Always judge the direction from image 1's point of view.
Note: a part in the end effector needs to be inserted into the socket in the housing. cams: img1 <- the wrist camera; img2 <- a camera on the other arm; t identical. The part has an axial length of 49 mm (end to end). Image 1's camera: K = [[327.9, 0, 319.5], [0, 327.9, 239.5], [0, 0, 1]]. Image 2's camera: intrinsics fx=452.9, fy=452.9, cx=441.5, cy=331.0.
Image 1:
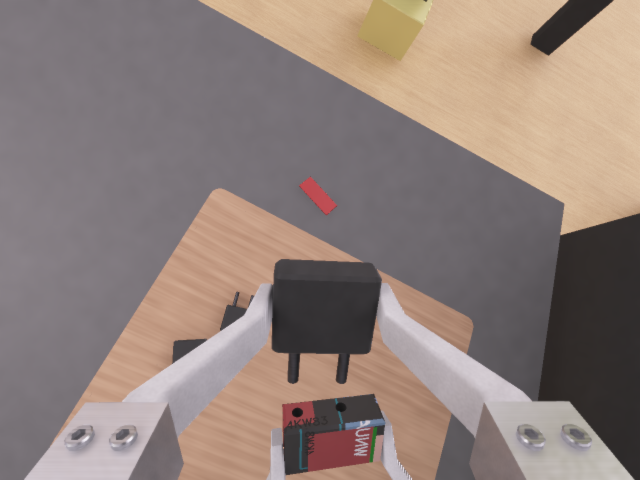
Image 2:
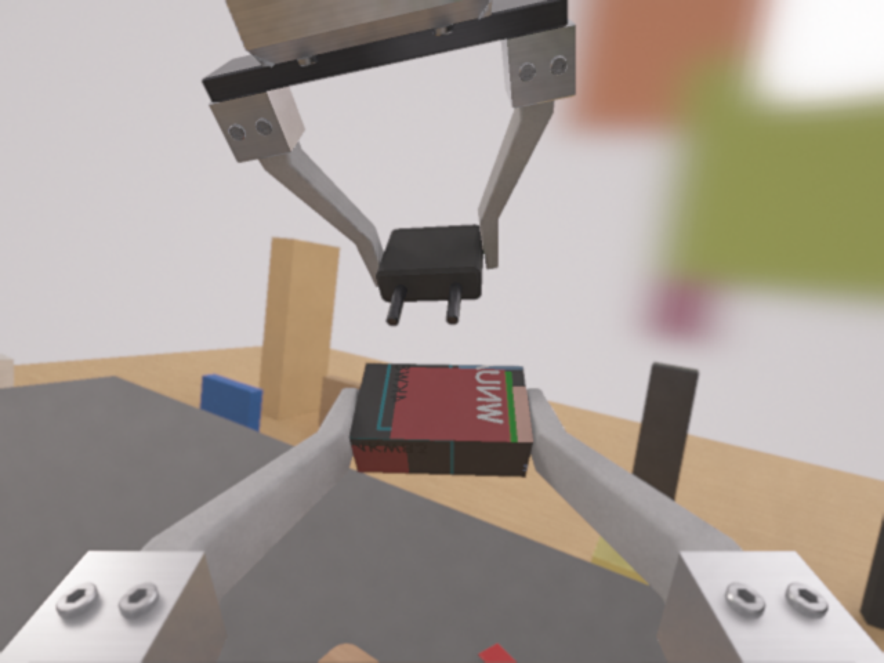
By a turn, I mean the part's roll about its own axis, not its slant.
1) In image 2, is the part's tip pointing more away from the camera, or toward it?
Toward

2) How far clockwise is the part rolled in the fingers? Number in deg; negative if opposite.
-4.4
